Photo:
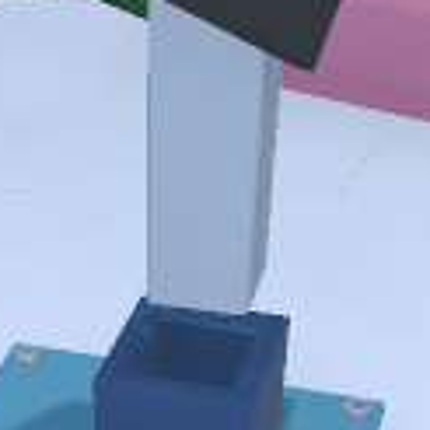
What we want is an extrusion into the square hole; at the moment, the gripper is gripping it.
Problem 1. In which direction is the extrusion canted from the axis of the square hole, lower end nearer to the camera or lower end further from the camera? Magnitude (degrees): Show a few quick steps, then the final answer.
If it were straight, the extrusion would be seen about 59° from end-on
It's seen about 59° from end-on
Its upper end leans 59 - 59 = 0°
=> 0°

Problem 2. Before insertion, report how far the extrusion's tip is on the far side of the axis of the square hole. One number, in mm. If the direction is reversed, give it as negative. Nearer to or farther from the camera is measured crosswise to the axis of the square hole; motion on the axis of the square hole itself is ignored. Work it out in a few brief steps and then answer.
Lower end at x=207, y=282, square hole at x=194, y=346
Gap along the axis ≈ 14.4 mm
Pushed straight in, it lands at x=205, y=344
Its miss has a component of 2.0 px further from the camera
Scale that way ≈ 2.72 px/mm
Offset = 2.0 / 2.72 = 0.7 mm
=> 0.7

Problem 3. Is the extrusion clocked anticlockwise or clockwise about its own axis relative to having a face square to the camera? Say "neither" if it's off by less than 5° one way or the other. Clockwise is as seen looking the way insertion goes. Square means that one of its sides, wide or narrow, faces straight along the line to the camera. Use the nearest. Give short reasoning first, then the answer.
Across its lower end, its midline runs from x=158, y=276 to x=257, y=288
Square to the camera, that would run from x=156, y=281 to x=258, y=283
So it's rolled about 12° clockwise
=> Clockwise

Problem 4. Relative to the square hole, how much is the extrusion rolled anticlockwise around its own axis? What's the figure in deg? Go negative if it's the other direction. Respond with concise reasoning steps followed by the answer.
Across its lower end, its midline runs from x=158, y=276 to x=257, y=288
Matched to the square hole, that would run from x=158, y=275 to x=257, y=289
So it's rolled about 2° anticlockwise
=> 2
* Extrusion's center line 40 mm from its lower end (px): x=216, y=79
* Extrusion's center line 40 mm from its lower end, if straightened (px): x=214, y=78
